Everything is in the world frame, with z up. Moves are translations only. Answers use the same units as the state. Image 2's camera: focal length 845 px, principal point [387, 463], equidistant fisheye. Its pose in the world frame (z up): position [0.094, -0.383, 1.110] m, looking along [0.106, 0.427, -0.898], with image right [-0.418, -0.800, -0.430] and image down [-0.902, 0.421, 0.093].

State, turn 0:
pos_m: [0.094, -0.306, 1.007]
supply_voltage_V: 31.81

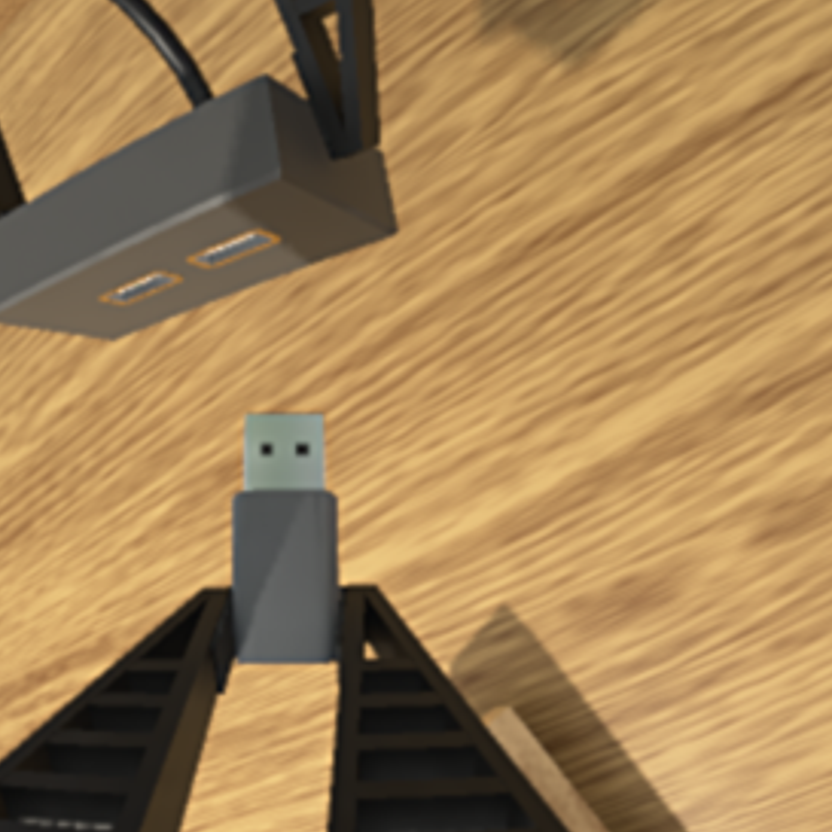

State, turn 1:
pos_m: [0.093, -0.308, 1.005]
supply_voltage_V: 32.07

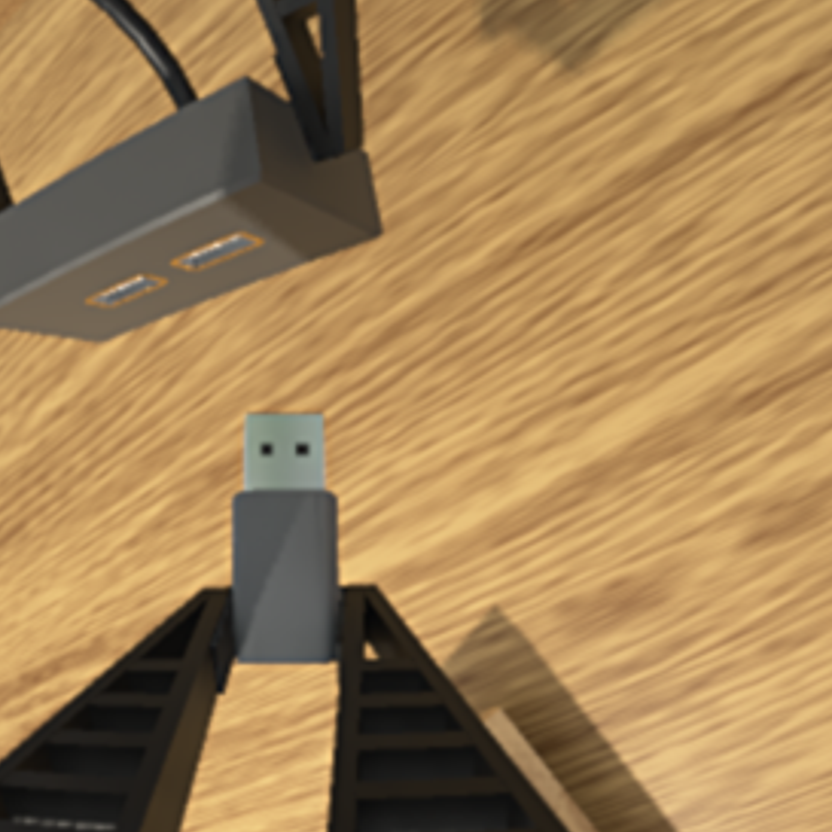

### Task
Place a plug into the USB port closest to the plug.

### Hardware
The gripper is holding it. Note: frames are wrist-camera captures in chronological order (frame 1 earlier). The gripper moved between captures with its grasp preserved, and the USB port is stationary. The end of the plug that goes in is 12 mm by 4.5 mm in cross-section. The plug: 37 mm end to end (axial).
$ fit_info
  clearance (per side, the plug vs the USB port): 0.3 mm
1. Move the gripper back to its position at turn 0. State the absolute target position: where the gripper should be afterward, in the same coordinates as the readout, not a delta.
[0.094, -0.306, 1.007]
